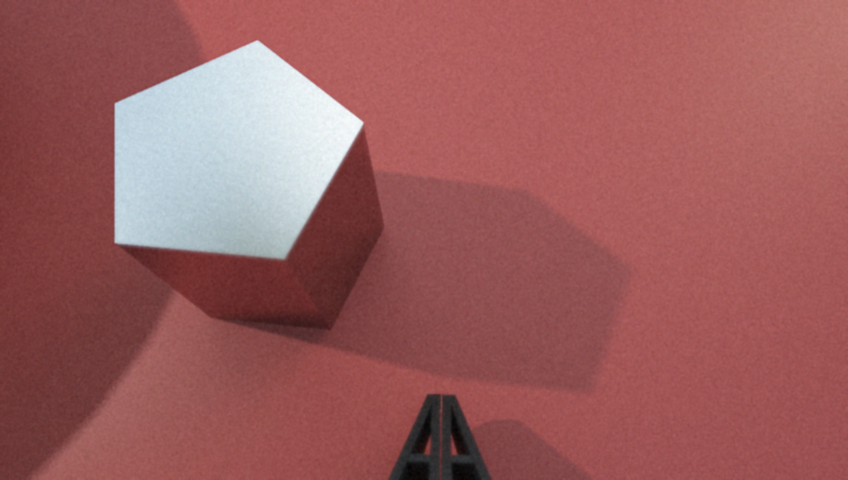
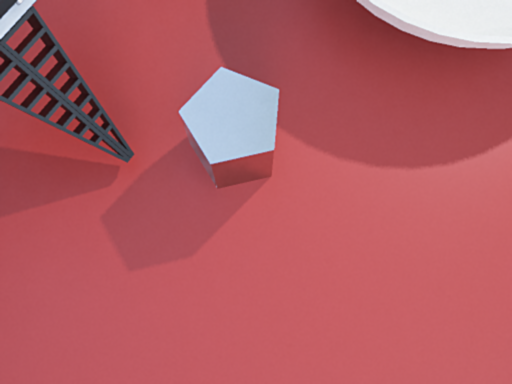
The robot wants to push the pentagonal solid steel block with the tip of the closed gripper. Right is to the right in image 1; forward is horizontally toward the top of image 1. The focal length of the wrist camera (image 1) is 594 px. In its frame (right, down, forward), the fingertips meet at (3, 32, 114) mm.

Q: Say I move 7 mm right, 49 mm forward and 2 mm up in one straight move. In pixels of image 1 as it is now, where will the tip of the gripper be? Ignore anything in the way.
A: (470, 176)

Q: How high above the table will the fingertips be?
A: 11 mm

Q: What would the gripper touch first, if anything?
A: Nothing

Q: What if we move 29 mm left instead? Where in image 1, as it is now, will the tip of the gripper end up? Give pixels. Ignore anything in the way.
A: (290, 406)

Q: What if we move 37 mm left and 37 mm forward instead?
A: (269, 231)

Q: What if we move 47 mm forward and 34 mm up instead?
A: (438, 94)
